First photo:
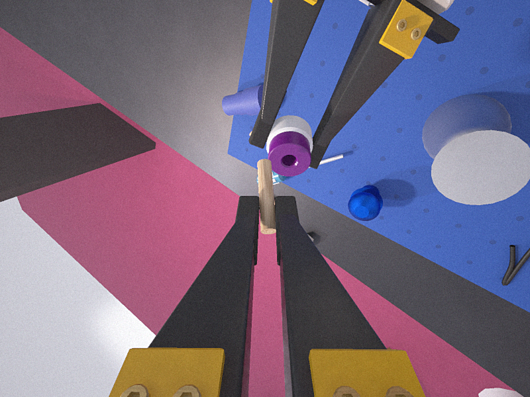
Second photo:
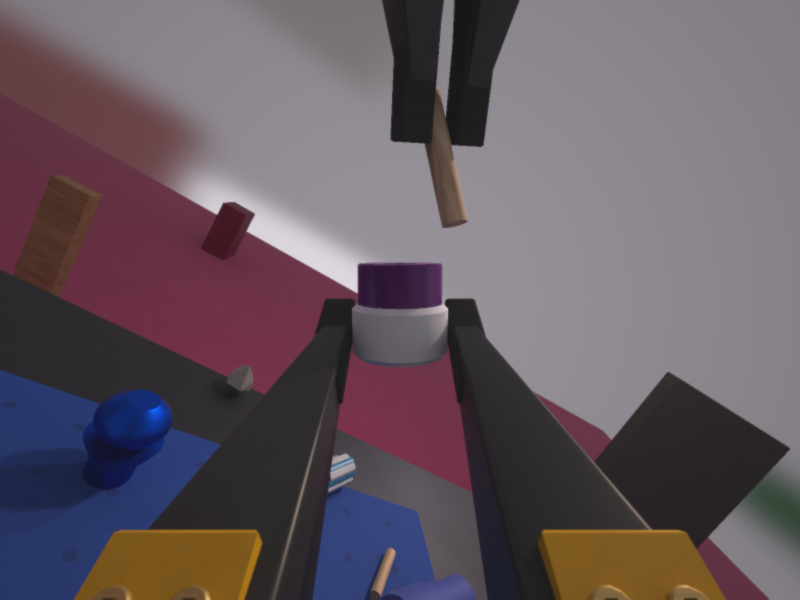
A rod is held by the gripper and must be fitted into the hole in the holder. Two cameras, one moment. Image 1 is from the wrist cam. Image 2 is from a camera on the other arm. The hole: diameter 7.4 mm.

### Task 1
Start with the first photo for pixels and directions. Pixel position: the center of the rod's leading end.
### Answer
(264, 163)
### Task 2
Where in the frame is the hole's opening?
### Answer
(289, 161)
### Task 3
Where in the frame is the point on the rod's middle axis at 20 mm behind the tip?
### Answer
(266, 201)
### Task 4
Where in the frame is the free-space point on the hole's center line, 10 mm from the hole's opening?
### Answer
(289, 175)
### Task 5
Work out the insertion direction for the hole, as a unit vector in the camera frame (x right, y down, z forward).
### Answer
[0.06, -0.75, 0.66]
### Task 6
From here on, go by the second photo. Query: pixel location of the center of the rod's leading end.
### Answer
(454, 223)
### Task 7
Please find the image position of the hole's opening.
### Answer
(400, 263)
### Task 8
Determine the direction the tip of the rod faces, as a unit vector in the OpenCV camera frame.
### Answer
[0.20, 0.98, -0.05]
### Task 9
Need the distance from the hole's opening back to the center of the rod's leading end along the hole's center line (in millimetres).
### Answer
9.8 mm
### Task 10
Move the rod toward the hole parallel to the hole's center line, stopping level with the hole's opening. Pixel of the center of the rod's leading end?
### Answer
(454, 263)
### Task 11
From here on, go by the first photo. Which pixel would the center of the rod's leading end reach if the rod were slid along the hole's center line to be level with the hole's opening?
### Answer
(265, 149)
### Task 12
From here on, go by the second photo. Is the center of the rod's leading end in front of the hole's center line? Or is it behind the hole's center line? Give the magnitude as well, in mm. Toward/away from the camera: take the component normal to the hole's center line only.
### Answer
in front, 0.4 mm
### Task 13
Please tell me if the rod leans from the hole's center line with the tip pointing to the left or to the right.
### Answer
right
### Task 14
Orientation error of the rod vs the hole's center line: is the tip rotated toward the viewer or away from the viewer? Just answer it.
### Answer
toward
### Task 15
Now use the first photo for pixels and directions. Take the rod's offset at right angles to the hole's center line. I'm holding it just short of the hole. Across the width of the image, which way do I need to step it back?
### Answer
To the right.
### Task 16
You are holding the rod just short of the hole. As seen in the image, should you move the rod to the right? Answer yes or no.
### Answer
Yes
